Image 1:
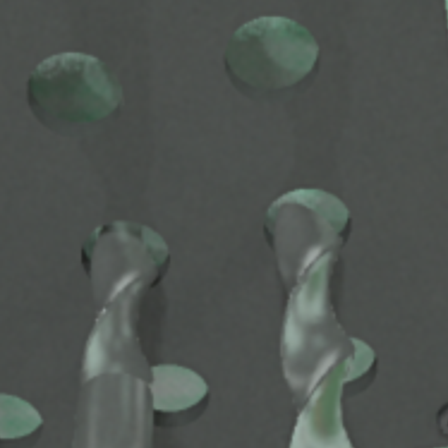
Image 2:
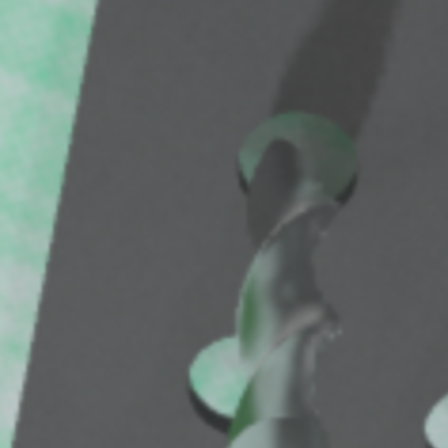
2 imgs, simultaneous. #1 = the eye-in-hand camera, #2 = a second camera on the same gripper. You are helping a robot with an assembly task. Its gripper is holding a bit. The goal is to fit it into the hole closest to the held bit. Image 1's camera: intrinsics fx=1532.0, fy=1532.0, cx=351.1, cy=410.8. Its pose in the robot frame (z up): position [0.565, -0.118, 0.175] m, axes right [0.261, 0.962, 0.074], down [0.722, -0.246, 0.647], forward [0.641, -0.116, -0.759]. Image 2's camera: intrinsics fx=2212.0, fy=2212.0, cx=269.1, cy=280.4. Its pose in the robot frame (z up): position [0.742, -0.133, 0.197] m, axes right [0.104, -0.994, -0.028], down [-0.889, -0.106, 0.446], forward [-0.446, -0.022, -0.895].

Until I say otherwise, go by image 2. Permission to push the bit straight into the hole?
Yes. It's lined up and straight, so slide it straight in.
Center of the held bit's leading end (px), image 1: (307, 222)
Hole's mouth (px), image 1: (307, 226)
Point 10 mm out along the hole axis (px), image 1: (311, 275)
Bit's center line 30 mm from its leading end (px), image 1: (320, 381)
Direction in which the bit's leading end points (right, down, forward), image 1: [-0.07, -0.65, 0.76]
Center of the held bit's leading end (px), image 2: (295, 177)
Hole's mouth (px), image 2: (298, 168)
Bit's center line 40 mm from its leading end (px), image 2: (287, 407)
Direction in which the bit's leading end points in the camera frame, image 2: [0.02, -0.45, 0.89]
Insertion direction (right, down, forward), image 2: [0.03, -0.45, 0.89]
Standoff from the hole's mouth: 0.2 mm
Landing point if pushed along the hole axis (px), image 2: (295, 176)
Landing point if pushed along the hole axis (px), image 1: (306, 221)
